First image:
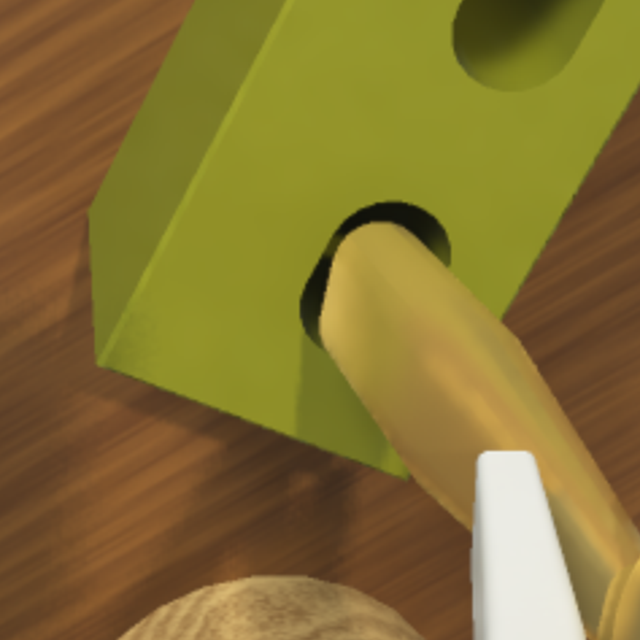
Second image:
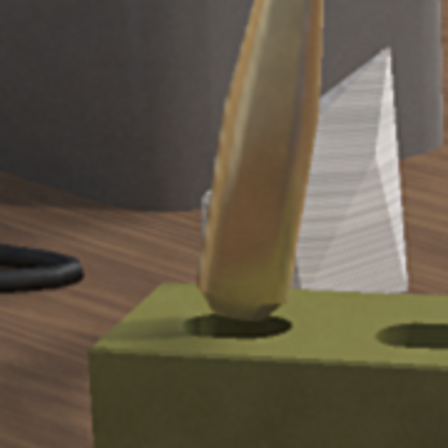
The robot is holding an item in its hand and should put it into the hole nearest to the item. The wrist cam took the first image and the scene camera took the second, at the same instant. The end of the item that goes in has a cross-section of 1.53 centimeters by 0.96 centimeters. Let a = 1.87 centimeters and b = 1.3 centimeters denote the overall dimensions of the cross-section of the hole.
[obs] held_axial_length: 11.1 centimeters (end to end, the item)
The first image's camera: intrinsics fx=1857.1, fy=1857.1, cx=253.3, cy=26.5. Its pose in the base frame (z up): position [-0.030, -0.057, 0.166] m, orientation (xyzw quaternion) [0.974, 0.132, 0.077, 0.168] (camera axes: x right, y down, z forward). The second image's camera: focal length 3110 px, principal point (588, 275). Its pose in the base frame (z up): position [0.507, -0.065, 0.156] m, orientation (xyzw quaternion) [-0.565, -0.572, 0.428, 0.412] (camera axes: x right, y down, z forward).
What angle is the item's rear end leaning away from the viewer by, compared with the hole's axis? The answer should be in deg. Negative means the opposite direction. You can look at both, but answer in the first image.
-8
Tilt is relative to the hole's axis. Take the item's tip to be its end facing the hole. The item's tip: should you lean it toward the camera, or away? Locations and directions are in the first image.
toward
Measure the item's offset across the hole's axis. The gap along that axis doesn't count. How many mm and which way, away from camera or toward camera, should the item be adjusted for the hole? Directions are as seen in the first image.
1.2 mm away from the camera.
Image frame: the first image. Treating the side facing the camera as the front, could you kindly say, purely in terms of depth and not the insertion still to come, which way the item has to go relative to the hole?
Toward the back
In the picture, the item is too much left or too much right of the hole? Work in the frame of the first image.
Too much left
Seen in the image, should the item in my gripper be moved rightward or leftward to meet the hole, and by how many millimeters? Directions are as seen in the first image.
Rightward, 1.3 mm
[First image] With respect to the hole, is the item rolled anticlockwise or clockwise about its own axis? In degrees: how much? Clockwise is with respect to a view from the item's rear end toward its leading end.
13° anticlockwise
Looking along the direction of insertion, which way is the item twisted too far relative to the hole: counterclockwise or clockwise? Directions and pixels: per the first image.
counterclockwise
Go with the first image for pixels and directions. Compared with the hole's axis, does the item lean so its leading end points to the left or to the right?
left
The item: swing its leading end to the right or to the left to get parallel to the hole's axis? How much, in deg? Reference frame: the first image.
8° right
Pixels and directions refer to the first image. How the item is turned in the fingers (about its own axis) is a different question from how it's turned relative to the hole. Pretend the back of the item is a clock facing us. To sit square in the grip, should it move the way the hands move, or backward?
It should move backward, 11°.
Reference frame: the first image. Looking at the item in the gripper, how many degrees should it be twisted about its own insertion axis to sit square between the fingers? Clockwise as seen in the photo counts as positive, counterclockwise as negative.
-11°
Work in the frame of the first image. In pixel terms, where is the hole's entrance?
(375, 281)
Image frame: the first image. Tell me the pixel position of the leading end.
(362, 283)
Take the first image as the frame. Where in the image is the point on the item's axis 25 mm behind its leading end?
(432, 369)
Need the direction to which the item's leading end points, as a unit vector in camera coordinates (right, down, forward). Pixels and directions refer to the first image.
[-0.19, -0.17, 0.97]
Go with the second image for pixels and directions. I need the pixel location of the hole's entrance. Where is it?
(236, 326)
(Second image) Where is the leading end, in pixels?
(238, 312)
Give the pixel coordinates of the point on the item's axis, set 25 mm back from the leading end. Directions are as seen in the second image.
(262, 169)
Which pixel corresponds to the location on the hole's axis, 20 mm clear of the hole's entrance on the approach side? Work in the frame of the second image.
(230, 208)
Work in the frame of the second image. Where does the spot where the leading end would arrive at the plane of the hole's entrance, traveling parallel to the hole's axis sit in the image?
(239, 322)
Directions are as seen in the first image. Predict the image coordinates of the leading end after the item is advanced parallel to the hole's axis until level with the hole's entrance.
(359, 275)
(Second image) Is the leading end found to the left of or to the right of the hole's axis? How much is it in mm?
0.5 mm right
